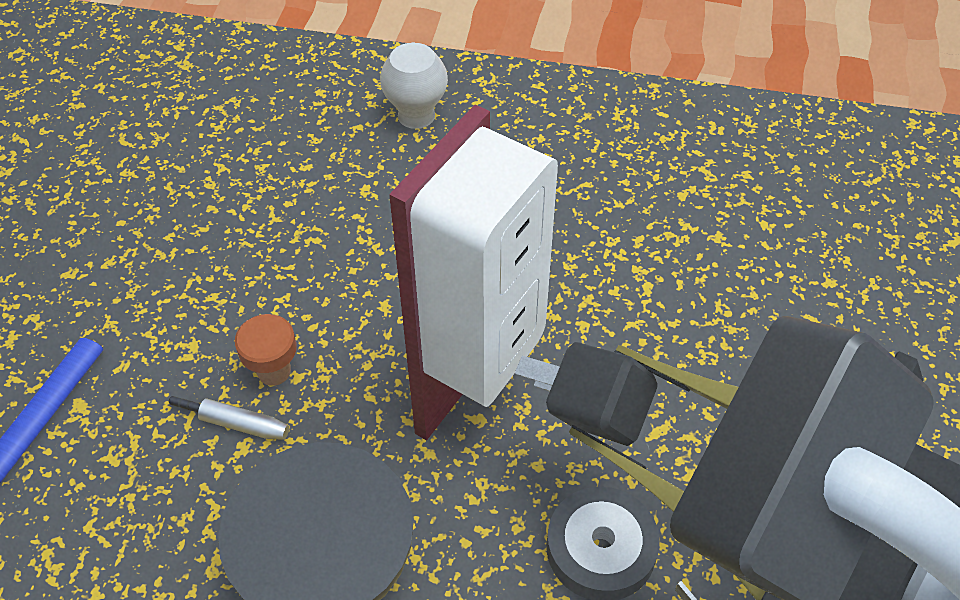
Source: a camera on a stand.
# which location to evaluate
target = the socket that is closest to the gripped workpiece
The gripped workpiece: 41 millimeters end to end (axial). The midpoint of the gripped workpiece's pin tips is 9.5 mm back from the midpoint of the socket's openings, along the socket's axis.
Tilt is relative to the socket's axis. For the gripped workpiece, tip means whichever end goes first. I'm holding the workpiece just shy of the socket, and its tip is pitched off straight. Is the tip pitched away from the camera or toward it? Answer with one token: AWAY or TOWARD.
AWAY

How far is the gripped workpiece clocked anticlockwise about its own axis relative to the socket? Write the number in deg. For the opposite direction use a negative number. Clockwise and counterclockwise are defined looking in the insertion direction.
+25

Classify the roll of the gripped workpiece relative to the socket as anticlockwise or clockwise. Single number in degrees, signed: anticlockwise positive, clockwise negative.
+25

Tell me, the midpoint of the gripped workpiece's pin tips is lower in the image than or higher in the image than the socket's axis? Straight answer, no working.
lower

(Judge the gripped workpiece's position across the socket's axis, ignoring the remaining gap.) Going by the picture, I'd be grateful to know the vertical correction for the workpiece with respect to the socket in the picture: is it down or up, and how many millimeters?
Up, 11.3 mm

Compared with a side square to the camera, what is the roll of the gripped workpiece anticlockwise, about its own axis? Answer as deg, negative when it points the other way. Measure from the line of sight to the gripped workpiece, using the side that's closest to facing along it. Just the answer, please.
-9

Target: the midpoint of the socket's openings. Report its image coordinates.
(518, 327)

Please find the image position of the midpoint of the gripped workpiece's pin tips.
(528, 371)

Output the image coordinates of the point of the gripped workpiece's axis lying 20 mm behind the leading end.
(578, 386)

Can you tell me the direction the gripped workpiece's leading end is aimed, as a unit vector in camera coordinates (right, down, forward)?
[-0.76, -0.20, 0.62]

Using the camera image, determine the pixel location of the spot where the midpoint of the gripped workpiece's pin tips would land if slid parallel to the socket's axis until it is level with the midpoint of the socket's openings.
(503, 357)

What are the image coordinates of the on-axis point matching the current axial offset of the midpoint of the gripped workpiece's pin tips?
(543, 340)
